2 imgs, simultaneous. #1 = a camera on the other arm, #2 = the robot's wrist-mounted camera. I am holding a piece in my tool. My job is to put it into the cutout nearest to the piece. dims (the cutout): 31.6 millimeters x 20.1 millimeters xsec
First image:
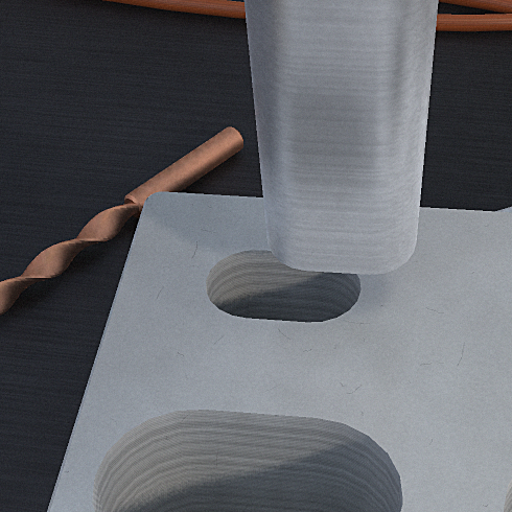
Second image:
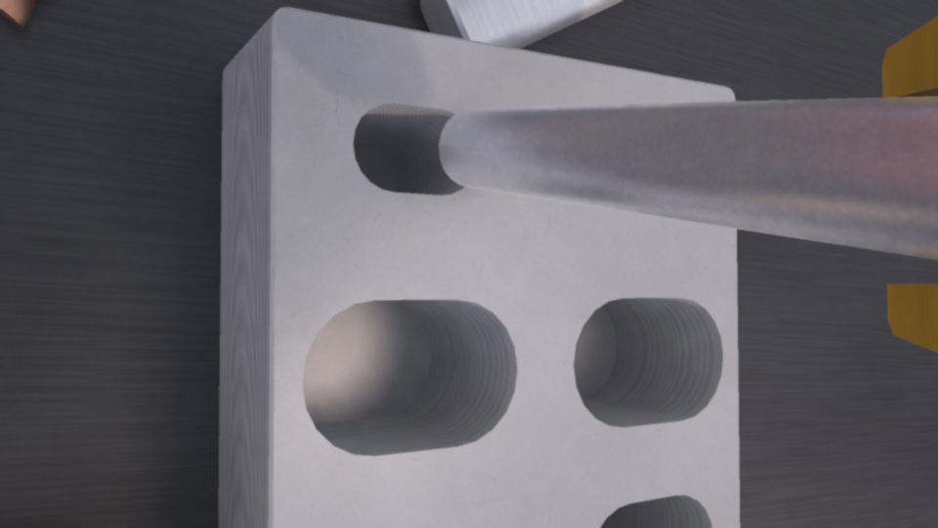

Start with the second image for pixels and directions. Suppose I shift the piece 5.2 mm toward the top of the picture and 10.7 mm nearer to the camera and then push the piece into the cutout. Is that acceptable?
No. Tilt the piece's rear end 10 degrees toward the top of the picture and 4 degrees further from the camera, pivoting on its leading end. Then make that move, and guide it straight in.
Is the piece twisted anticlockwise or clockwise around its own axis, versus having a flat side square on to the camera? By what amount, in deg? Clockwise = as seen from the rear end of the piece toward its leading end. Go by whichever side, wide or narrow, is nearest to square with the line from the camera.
Clockwise, 1 degree
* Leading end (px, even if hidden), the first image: (341, 240)
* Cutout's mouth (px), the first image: (283, 285)
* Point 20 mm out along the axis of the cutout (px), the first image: (280, 207)
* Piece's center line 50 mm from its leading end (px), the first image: (340, 35)
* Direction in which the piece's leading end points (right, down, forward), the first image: [0.03, 0.50, 0.87]
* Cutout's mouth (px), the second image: (418, 150)
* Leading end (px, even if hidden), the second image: (493, 150)
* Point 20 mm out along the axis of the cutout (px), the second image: (460, 135)
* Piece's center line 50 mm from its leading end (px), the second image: (649, 160)
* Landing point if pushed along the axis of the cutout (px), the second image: (463, 159)
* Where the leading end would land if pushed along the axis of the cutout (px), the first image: (340, 292)
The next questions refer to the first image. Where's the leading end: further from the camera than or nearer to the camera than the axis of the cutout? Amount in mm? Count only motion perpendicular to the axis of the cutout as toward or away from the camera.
Nearer, 2.4 mm
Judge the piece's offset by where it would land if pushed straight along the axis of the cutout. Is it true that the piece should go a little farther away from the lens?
Yes
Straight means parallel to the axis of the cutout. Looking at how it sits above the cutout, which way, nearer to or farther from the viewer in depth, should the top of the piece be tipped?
Away from the viewer
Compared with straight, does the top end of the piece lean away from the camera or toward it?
toward
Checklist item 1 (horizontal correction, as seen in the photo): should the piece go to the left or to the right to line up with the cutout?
Left
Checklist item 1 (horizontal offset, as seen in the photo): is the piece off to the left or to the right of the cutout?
Right
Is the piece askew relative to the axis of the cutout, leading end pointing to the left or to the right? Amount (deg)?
Right, 1 degree
